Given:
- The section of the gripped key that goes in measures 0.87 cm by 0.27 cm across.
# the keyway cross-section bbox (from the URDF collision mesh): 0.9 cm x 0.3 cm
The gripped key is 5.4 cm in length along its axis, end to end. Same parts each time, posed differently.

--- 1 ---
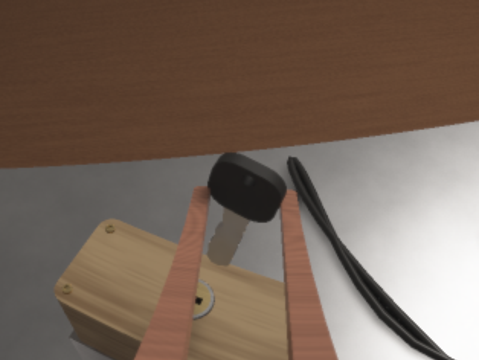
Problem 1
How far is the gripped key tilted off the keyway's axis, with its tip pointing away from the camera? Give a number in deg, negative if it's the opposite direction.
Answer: +6.0
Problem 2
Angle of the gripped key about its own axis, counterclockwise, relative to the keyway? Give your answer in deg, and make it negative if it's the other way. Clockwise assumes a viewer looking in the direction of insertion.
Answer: -2.3
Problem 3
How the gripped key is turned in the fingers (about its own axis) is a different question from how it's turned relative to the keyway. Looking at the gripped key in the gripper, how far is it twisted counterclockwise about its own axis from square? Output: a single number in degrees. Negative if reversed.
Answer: -23.0
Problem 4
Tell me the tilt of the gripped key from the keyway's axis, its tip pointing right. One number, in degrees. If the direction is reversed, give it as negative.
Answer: -10.6
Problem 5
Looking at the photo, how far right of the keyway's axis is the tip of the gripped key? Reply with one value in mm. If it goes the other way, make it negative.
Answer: +10
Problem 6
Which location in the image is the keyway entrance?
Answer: [190, 297]

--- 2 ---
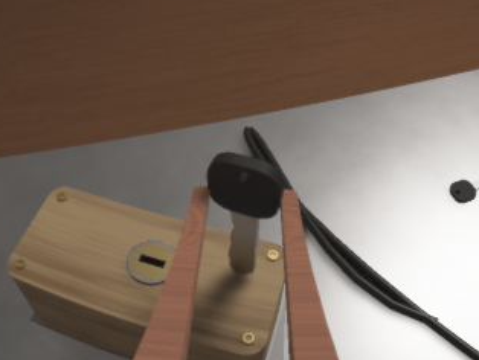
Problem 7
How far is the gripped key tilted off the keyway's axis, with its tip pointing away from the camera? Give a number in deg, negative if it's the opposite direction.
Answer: -1.0
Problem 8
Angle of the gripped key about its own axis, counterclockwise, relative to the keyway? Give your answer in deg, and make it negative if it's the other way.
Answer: -4.2
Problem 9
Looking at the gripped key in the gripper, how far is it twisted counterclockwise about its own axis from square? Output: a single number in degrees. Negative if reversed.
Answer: -17.6
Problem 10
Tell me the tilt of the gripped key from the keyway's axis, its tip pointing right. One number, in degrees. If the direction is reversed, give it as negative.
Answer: -0.1
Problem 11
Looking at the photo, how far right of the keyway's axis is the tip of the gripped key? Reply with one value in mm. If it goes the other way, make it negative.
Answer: +29
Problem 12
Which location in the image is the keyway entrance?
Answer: [152, 261]

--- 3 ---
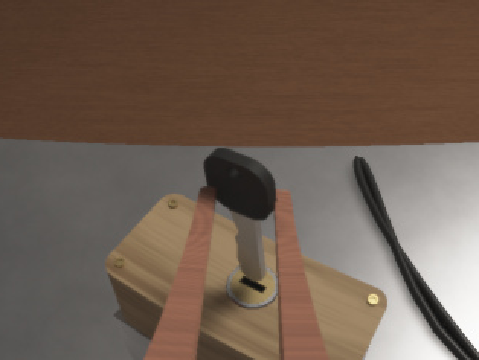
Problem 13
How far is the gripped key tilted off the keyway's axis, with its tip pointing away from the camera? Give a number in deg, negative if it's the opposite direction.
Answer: -3.9
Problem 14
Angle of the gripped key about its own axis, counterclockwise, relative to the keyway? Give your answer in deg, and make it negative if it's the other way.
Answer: -2.6
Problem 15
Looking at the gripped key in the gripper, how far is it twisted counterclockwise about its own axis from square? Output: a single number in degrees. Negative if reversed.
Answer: -31.7
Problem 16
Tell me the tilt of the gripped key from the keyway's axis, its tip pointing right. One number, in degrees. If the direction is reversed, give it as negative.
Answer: +7.1
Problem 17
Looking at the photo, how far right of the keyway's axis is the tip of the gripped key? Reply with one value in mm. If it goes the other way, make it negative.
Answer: 0
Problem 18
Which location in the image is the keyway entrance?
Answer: [252, 284]

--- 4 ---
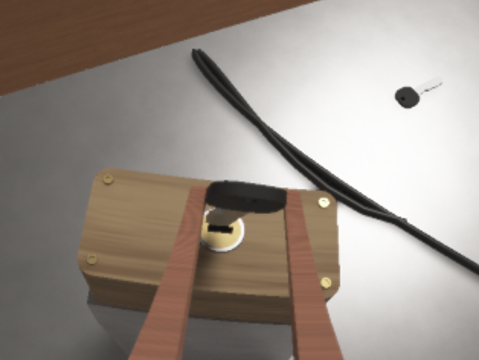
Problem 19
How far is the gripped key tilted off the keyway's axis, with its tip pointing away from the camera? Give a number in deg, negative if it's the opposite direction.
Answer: +13.7
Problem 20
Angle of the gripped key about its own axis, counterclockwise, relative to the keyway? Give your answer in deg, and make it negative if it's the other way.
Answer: 0.0
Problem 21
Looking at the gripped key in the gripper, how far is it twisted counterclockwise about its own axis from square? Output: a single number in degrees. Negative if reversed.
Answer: -3.1
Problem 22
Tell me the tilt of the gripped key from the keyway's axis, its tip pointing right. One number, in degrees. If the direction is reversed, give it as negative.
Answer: -9.0
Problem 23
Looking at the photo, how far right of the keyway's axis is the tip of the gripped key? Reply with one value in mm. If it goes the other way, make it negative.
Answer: -2
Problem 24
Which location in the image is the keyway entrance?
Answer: [220, 229]

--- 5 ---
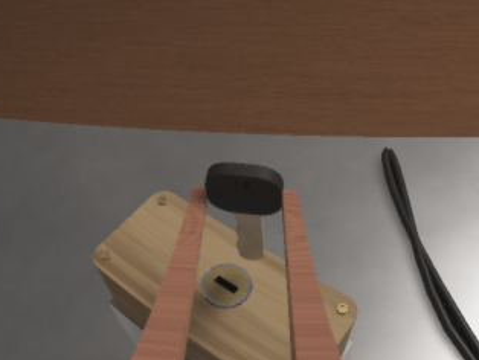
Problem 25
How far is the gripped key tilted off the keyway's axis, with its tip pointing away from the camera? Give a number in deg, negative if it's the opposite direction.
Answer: +5.5
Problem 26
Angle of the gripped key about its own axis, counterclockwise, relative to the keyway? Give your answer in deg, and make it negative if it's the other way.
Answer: +27.5
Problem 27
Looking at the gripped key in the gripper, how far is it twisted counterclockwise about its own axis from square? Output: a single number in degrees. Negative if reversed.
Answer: -6.6
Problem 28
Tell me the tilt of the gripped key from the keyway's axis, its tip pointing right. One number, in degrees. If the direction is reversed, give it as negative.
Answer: +1.2
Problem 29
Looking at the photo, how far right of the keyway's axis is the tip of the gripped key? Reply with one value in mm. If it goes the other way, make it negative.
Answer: +9
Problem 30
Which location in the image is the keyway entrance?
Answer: [226, 284]

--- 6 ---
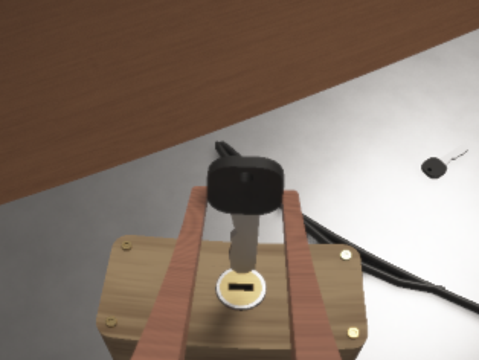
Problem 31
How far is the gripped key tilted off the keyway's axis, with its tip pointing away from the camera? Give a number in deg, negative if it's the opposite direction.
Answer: 0.0
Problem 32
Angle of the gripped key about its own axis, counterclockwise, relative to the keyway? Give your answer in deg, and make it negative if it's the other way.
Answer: 0.0
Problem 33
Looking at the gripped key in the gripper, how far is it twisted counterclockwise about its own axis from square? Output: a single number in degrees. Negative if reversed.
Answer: 0.0
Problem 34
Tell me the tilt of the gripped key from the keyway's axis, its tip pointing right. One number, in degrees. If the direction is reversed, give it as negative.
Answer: 0.0
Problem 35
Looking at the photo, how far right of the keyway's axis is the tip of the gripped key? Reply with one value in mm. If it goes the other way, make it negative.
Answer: 0
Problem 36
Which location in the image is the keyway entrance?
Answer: [241, 287]

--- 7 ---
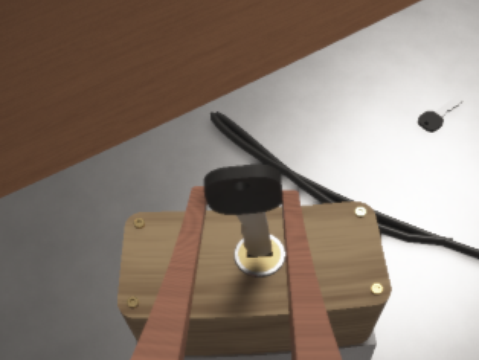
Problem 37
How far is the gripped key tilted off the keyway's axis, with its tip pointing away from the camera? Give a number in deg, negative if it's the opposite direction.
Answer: +7.0
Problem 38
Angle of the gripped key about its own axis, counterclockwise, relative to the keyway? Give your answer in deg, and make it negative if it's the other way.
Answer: -0.2
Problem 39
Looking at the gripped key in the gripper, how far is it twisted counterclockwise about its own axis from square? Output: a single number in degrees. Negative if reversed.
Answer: +5.0
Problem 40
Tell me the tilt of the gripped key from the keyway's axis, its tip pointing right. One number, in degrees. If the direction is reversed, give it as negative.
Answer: +5.6
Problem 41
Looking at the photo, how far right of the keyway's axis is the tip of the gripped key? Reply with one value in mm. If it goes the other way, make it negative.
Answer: 0
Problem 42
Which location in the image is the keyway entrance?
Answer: [259, 253]

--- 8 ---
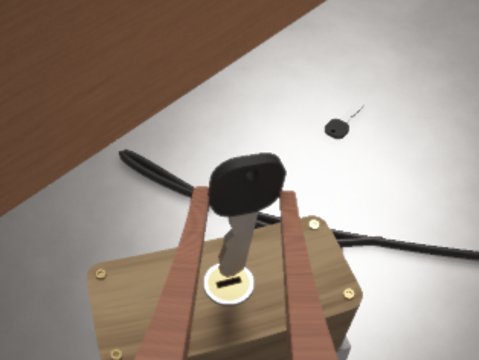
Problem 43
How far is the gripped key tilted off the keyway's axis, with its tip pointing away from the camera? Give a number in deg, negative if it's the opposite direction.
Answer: -2.7
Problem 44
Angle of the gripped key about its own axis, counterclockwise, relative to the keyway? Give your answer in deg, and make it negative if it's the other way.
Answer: +1.5
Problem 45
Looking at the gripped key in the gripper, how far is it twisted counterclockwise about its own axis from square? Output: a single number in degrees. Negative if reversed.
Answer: +21.3
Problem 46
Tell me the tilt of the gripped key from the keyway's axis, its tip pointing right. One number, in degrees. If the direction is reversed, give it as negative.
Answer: -5.7
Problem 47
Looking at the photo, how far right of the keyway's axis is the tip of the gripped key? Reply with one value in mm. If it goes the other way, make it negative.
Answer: 0
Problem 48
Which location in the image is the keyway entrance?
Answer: [228, 282]
